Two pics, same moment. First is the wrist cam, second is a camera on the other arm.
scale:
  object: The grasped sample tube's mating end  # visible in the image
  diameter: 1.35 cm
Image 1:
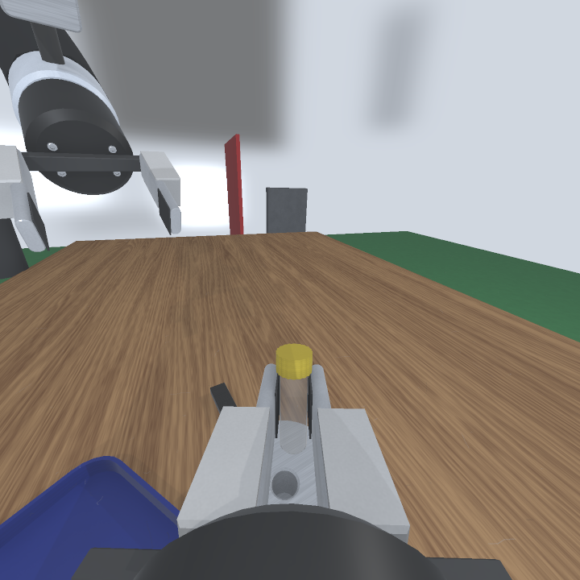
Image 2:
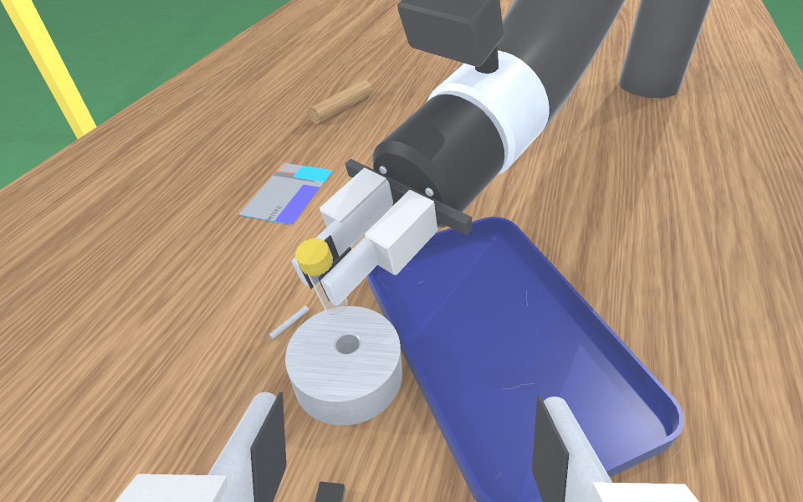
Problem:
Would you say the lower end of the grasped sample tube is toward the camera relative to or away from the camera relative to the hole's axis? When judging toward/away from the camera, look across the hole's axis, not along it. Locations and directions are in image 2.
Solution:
Away
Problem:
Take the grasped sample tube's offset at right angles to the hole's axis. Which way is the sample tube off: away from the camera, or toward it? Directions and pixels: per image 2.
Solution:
away
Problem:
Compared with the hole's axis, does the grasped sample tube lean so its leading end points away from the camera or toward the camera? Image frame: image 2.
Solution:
Away
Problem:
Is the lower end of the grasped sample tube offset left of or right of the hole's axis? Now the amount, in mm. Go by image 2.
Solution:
2 mm left
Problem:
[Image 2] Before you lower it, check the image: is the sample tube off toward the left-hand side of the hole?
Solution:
Yes
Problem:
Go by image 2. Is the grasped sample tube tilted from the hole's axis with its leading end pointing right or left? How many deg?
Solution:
7° right
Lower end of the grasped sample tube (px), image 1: [293, 443]
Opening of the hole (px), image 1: [284, 482]
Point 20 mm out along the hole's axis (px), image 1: [285, 459]
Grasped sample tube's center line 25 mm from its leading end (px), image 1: [293, 400]
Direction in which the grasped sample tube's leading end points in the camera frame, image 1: [-0.01, 0.97, 0.23]
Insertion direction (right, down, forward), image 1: [-0.03, 0.92, 0.39]
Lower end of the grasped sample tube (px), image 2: [336, 305]
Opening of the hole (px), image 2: [347, 342]
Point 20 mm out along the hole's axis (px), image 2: [343, 322]
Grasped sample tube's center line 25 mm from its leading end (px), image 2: [325, 280]
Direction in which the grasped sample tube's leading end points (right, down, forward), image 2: [0.14, 0.61, 0.78]
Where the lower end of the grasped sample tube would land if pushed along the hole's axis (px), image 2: [343, 339]
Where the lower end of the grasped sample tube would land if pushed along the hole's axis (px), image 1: [291, 483]
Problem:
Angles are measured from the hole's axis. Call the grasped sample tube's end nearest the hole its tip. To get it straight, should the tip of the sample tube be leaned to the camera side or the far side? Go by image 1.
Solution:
Lean it 10° to the far side.
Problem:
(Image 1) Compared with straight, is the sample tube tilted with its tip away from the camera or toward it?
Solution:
It's tilted with its tip toward the camera.
